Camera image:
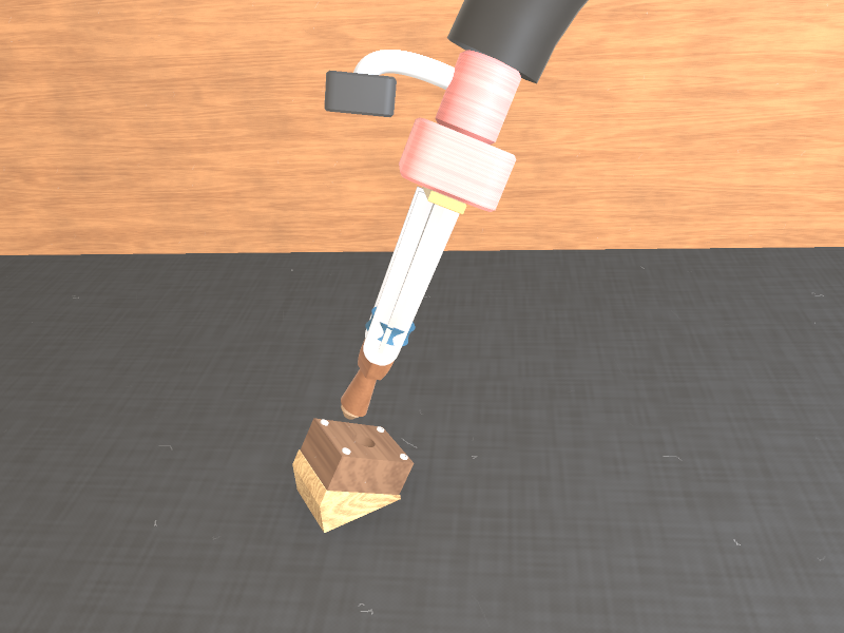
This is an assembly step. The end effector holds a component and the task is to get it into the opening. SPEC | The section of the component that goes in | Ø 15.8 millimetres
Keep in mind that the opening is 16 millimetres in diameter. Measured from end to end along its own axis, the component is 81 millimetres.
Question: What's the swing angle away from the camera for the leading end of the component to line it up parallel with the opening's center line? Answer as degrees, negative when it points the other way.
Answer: -10
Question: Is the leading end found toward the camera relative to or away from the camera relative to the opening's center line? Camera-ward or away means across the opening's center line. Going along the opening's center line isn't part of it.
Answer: Away
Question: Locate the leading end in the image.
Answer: (348, 416)
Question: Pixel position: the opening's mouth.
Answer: (363, 440)
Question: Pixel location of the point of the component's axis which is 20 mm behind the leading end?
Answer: (359, 393)
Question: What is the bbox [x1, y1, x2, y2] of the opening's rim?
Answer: [352, 434, 375, 447]
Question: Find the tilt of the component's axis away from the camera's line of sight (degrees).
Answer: 58
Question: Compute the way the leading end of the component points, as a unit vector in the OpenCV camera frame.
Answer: [-0.40, 0.83, 0.38]
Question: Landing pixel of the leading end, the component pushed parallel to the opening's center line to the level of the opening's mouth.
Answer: (348, 417)
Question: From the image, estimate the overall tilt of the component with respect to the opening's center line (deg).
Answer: 10
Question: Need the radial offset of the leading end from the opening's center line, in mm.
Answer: 30.9
